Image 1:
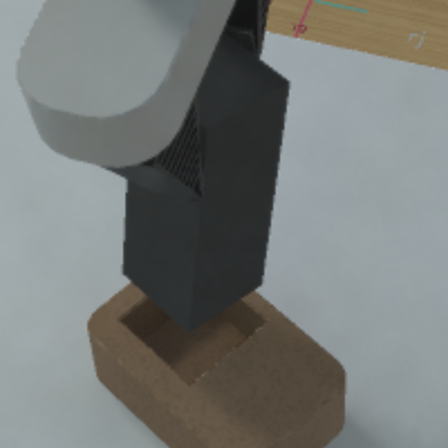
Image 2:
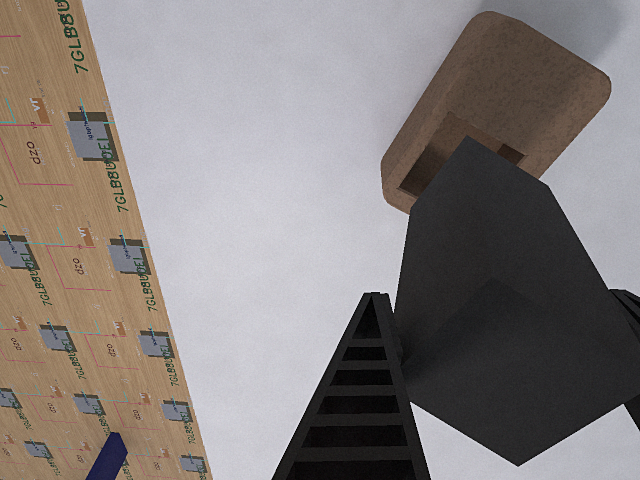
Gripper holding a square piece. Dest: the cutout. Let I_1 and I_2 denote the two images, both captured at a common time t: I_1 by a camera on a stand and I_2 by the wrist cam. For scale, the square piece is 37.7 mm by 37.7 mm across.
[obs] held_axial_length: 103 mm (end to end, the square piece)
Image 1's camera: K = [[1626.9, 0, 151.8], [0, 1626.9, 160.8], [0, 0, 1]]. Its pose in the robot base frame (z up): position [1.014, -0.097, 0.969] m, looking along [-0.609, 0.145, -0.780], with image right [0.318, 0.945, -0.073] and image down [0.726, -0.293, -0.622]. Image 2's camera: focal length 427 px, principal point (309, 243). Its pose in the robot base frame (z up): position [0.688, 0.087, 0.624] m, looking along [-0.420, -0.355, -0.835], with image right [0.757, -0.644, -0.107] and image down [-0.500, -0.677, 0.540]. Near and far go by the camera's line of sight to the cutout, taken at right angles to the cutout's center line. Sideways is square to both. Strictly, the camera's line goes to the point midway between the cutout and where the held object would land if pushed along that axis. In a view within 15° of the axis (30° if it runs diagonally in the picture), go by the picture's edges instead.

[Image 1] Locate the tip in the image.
(192, 279)

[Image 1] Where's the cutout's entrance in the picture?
(192, 319)

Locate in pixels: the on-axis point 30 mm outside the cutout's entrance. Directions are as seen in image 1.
(188, 276)

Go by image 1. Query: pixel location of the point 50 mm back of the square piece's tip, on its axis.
(200, 186)

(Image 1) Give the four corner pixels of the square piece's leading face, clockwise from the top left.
(122, 273), (195, 228), (262, 285), (188, 333)

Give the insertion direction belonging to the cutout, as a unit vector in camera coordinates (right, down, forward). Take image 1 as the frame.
[0.07, 0.62, 0.78]

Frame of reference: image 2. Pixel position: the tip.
(475, 197)

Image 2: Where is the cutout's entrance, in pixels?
(459, 172)

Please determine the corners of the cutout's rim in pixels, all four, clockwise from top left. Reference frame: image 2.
(449, 113), (525, 155), (468, 223), (398, 187)

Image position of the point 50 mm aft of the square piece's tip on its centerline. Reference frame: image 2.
(485, 257)

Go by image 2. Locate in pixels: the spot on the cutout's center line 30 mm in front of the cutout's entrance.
(473, 201)

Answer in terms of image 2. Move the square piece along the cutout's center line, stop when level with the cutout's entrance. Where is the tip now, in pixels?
(461, 169)

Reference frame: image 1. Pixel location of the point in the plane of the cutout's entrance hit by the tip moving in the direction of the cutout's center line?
(196, 322)

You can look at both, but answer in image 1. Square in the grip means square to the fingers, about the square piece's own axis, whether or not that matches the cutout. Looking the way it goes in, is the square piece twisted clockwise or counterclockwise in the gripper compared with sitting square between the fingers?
It's twisted clockwise in the gripper.

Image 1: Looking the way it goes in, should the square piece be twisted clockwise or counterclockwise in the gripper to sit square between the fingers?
It should be twisted counterclockwise in the gripper.

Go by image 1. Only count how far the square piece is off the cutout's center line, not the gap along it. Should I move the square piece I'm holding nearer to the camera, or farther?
I should move it farther.

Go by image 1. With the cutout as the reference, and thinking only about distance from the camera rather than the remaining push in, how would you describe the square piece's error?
Closer to the camera than the target

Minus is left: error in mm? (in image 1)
1 mm

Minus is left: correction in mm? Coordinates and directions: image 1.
-1 mm

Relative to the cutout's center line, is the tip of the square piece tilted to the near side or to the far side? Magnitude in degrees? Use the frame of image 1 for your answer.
near side, 7 deg

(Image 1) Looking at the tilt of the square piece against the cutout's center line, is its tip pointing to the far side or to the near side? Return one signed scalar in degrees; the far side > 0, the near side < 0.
-7

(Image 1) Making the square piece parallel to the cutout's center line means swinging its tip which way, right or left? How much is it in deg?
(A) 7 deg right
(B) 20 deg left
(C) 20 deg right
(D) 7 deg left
A

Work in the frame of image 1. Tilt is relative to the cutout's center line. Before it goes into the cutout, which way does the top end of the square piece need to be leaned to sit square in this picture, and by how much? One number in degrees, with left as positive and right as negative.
7°

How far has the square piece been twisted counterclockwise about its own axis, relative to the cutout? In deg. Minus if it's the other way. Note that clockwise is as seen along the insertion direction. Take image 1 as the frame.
-1
